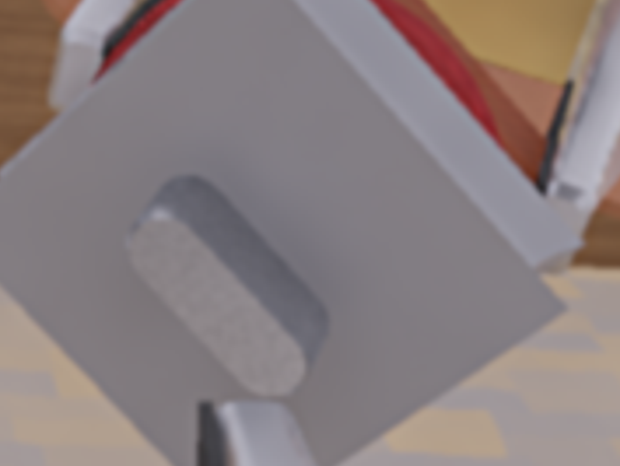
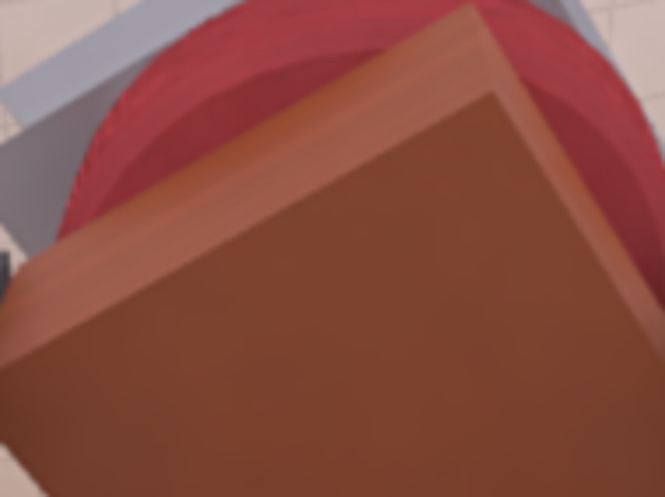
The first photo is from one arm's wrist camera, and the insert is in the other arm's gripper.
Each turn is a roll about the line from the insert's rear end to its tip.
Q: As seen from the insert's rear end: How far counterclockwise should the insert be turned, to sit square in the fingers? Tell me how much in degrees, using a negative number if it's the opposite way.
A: -31.7
